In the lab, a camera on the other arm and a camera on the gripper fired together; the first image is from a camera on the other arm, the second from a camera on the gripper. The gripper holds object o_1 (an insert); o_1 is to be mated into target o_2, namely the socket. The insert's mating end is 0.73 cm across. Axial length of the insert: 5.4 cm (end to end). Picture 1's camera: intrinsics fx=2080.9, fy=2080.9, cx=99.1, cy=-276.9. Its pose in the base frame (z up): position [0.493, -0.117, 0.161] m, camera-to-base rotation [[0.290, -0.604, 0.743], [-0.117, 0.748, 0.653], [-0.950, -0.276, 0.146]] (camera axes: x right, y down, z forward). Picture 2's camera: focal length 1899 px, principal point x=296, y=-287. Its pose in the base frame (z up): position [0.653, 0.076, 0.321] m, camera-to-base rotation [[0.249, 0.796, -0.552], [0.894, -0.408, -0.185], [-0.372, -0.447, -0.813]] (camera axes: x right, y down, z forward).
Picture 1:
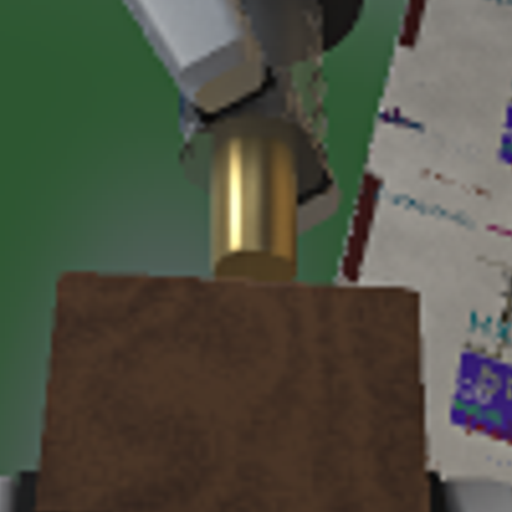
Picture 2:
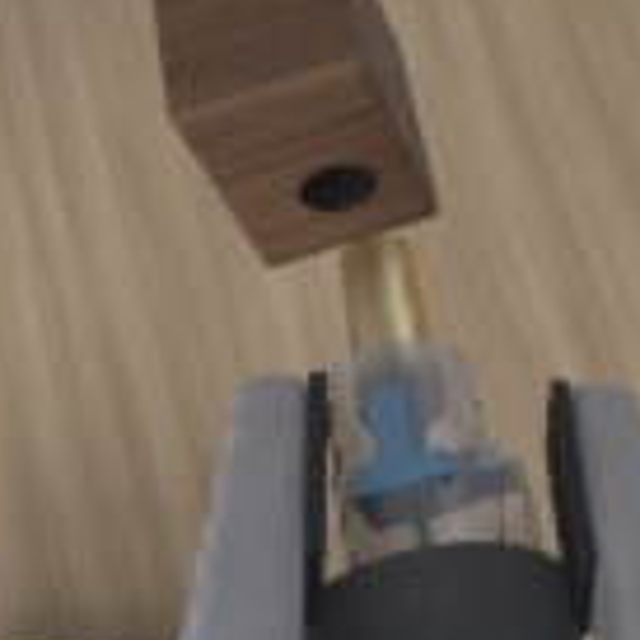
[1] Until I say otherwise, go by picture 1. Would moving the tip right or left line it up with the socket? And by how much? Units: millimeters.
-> right, 2 mm
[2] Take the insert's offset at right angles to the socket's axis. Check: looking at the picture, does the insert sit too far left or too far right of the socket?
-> Too far left
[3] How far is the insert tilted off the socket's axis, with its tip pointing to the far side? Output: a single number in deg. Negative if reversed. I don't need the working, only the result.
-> 2
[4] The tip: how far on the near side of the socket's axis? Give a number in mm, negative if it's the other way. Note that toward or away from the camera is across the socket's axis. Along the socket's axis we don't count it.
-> -2
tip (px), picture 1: x=254, y=273
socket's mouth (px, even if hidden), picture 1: x=275, y=350
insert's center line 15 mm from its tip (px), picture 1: x=253, y=128
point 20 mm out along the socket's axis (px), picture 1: x=276, y=151
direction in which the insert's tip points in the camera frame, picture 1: [-0.05, 0.68, -0.73]
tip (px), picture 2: x=376, y=258
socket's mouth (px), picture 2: x=337, y=188
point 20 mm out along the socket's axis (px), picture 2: x=379, y=392
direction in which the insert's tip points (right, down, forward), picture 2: [-0.12, -0.67, 0.73]
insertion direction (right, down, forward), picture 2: [-0.16, -0.68, 0.72]
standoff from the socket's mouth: 9 mm
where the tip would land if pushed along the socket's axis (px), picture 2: x=358, y=170
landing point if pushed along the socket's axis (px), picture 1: x=253, y=366
